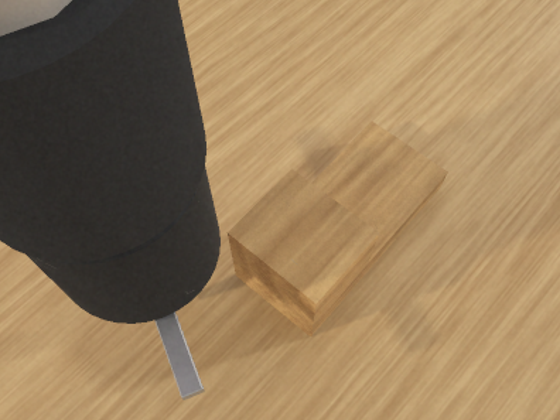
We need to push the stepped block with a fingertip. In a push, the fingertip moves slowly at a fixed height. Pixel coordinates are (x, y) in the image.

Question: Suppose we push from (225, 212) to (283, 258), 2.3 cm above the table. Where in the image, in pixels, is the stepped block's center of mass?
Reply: (326, 233)

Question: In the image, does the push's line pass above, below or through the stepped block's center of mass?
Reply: Below it

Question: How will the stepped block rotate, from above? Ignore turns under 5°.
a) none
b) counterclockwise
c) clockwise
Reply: b
